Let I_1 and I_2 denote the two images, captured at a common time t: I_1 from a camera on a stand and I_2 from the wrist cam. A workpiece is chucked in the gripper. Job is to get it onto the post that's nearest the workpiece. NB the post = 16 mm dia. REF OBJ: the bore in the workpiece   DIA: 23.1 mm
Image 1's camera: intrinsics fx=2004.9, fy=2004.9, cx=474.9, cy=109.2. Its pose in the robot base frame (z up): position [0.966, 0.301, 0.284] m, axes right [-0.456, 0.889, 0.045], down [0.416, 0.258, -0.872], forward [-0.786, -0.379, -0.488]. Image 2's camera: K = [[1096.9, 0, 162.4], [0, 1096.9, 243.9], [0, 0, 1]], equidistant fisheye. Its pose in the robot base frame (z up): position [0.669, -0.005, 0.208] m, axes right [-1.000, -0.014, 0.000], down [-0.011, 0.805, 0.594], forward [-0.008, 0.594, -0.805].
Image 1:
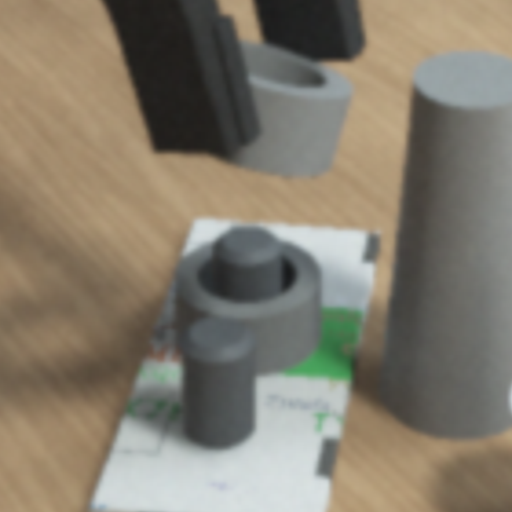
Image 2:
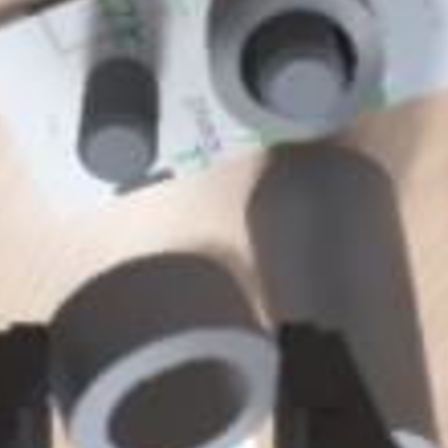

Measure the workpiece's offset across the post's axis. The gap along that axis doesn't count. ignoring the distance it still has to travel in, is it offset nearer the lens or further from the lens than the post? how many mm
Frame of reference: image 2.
further from the lens, 4.9 mm
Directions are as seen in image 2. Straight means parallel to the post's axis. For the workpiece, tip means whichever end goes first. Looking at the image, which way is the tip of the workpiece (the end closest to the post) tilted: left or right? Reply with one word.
left
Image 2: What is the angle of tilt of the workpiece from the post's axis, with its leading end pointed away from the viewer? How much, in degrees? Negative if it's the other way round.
-6
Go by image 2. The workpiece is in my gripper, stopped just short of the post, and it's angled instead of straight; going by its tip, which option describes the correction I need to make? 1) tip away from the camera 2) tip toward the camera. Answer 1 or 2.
1
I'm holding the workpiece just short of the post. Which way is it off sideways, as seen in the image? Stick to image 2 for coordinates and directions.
Right.
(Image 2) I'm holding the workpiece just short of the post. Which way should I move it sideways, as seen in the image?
Left.
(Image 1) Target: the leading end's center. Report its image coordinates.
[250, 145]
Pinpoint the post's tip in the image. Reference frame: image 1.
[217, 332]
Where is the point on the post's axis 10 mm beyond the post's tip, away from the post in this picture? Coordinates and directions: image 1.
[216, 293]
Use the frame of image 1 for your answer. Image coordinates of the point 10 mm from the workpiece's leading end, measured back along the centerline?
[262, 99]
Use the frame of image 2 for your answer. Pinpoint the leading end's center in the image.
[143, 331]
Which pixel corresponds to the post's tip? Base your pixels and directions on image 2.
[117, 154]
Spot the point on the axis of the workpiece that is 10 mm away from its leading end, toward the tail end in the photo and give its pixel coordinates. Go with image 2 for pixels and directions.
[164, 377]
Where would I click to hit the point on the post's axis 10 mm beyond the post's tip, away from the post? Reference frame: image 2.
[115, 183]
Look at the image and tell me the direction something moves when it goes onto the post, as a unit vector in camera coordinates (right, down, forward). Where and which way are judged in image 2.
[0.00, -0.59, 0.80]
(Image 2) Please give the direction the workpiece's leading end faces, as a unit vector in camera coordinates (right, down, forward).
[-0.33, -0.65, 0.69]
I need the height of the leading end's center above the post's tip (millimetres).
44.8 mm
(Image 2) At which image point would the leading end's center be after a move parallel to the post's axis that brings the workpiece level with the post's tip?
[146, 177]
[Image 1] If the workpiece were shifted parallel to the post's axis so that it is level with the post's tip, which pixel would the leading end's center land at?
[252, 326]
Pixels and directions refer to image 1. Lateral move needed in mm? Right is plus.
-7.4 mm
